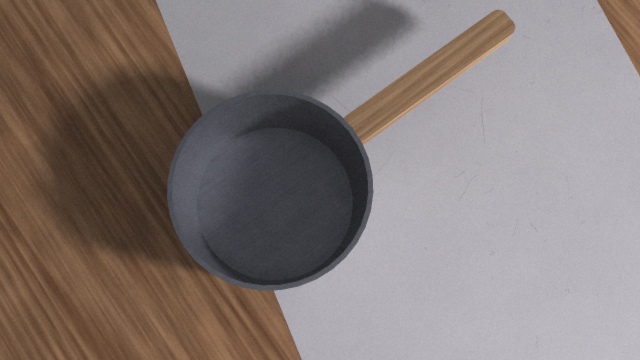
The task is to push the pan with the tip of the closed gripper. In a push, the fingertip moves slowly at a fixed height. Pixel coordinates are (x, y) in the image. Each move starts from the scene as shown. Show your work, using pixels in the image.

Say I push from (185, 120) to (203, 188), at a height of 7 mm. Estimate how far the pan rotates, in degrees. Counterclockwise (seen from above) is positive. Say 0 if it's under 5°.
Center of mass: (285, 189)
Looking along the push, its line passes 59 mm right of the center of mass.
Pushing on the right turns it counterclockwise.
Answer: 17

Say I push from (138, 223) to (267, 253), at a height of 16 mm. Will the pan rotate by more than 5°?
Center of mass: (285, 189)
Looking along the push, its line passes 49 mm right of the center of mass.
Pushing on the right turns it counterclockwise.
Answer: Yes.
